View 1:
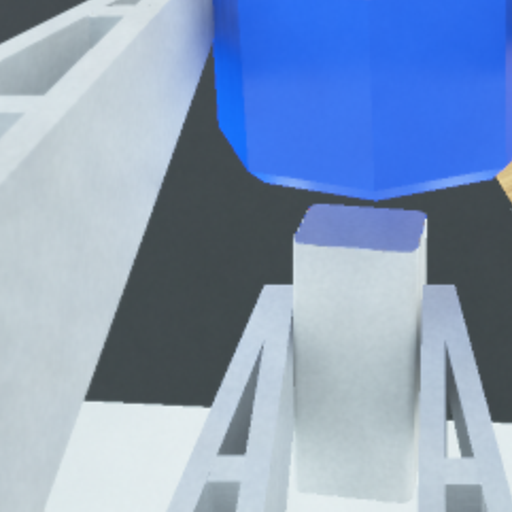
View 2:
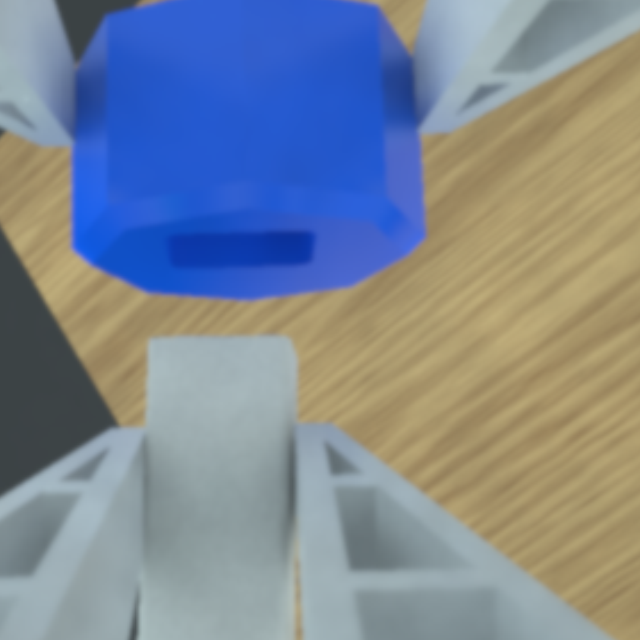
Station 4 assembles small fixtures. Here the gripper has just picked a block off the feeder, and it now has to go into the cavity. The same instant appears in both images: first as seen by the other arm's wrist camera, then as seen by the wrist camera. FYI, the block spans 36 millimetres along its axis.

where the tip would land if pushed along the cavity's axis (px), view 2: (222, 256)
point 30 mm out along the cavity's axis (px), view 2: (247, 505)
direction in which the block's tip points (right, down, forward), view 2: [0.03, -0.98, 0.20]
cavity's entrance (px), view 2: (240, 250)

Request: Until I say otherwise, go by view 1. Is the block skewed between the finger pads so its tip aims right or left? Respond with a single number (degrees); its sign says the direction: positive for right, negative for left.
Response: +2
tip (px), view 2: (225, 349)
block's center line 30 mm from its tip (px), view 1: (359, 429)

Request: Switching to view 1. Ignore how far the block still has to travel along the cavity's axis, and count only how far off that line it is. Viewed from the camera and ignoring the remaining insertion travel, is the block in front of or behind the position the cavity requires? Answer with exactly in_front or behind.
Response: behind

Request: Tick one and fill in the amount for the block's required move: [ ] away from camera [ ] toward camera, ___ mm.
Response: Toward camera, 2.1 mm

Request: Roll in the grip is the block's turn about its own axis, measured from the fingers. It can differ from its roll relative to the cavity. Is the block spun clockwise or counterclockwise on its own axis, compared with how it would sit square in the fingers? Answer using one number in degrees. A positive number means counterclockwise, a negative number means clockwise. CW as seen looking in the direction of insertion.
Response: +5
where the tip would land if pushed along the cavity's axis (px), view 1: (358, 145)
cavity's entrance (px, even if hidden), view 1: (374, 151)
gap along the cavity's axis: 11.4 mm

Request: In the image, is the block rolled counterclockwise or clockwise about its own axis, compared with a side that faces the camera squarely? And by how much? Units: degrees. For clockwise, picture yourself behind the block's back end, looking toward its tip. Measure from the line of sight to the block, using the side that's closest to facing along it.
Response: counterclockwise, 9 degrees

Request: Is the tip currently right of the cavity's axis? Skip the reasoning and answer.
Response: no

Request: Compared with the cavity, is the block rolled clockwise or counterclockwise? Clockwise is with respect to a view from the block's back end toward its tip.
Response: counterclockwise

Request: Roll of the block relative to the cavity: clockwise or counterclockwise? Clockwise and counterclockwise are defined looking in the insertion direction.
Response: counterclockwise
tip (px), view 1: (361, 226)
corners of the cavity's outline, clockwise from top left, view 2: (162, 234), (317, 229), (311, 265), (171, 269)
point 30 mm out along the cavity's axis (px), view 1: (381, 360)
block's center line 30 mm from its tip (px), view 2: (219, 608)

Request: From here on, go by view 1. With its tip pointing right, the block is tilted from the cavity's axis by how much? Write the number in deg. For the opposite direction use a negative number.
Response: +3

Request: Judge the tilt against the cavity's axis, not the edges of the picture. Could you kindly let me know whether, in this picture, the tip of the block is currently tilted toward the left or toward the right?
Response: The tip is tilted toward the right.
